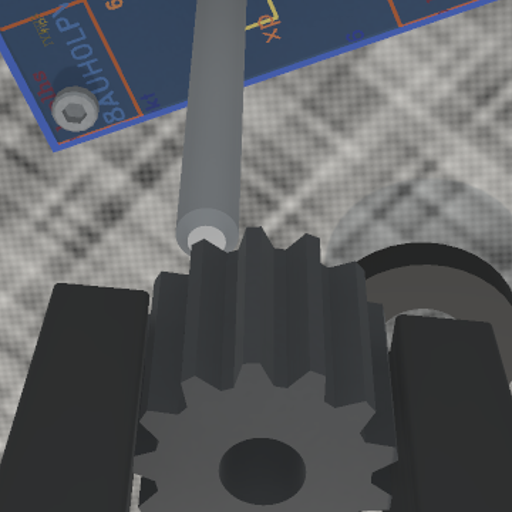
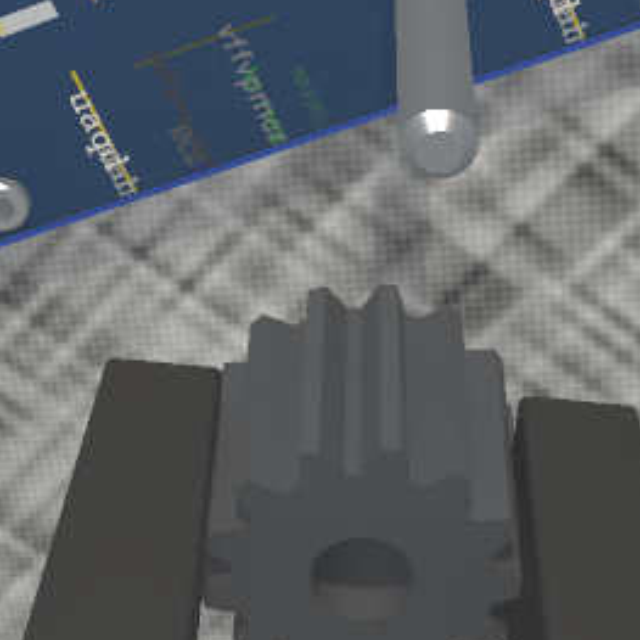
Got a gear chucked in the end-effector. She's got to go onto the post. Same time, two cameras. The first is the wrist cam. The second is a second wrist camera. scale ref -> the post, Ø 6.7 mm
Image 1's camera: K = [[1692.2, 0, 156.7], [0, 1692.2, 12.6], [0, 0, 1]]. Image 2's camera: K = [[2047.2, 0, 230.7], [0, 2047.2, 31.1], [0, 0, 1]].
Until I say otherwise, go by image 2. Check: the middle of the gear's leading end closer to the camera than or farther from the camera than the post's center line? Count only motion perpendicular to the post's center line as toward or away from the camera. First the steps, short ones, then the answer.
Image 2: leading end at (363, 404), post at (439, 152)
Image 1: leading end at (263, 327), post at (206, 241)
Let g be the gap along the axis, d the offset away from image 2's camera, and s the offset to the right in image 2
s ≈ -6.3 mm
In image 2 it looks 18.4 mm out along the axis: 0.5 g + 0.86 d + 0.03 s = 18.4
In image 1 it looks 7.3 mm out along the axis: 0.57 g - 0.82 d + 0.08 s = 7.3
Solving: g = 24.4 mm, d = 7.4 mm
So: farther

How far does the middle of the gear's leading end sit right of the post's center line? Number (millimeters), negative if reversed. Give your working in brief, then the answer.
Leading end at (363, 404), post at (439, 152)
Gap along the axis ≈ 24.4 mm
Pushed straight on, it lands at (365, 228)
Its miss has a component of 75.8 px left
Scale that way ≈ 11.96 px/mm
Offset = 75.8 / 11.96 = 6.3 mm
So: -6.3

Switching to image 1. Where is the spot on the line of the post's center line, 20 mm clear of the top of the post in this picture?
(199, 362)

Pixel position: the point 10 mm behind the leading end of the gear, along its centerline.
(262, 400)

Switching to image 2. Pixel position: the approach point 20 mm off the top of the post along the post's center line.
(446, 287)

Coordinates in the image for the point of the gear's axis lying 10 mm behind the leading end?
(363, 492)

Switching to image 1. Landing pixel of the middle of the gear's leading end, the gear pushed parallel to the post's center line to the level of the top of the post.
(265, 181)

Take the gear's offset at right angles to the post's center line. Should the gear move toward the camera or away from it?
away

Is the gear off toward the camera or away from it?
toward
